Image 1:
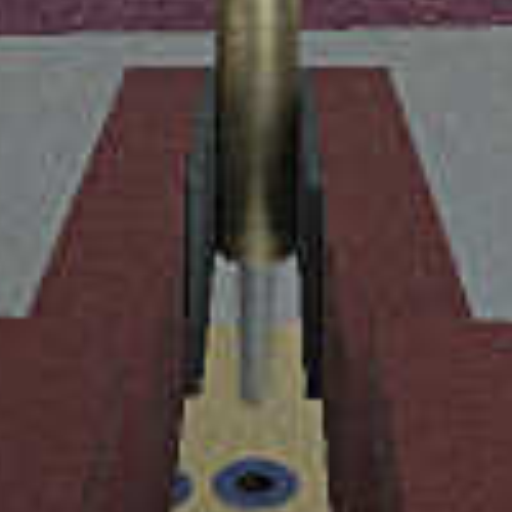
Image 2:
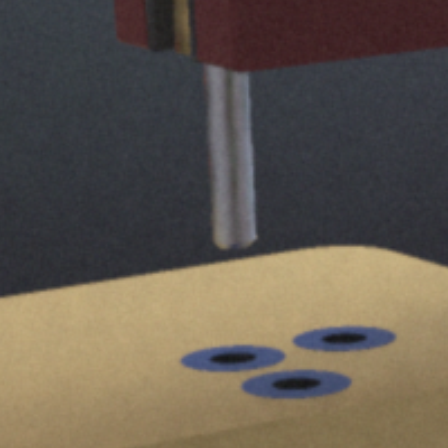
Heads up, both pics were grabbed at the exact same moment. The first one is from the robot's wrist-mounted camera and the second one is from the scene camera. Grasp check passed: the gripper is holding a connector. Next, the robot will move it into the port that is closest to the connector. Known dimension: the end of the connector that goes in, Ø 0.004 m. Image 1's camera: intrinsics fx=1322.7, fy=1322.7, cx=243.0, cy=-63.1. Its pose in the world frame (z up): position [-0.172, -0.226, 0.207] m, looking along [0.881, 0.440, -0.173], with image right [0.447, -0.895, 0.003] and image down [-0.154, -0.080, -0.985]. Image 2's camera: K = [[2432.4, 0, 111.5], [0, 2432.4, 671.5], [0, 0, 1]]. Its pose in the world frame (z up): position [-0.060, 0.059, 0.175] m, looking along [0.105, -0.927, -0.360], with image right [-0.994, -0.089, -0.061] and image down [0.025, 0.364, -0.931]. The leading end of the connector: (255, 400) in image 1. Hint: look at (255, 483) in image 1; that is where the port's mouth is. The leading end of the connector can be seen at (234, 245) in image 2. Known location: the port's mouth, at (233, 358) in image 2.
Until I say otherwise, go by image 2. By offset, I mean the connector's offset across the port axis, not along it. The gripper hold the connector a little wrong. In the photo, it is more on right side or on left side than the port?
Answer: Right side
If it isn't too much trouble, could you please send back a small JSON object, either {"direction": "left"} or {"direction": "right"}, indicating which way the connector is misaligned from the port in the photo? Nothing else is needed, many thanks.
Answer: {"direction": "right"}
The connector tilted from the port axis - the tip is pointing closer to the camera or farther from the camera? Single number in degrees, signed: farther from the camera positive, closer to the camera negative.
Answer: 0
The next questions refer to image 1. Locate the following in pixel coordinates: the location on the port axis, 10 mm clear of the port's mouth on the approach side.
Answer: (255, 402)
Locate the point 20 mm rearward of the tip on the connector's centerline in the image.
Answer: (256, 231)
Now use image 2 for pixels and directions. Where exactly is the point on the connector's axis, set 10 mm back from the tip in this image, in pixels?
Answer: (229, 137)
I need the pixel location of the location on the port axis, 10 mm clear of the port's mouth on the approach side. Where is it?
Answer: (228, 253)
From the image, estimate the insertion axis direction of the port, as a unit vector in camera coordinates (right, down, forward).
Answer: [0.06, 0.93, 0.36]
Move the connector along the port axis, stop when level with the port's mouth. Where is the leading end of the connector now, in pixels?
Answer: (239, 357)
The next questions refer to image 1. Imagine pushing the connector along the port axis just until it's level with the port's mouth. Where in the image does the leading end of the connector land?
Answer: (255, 487)
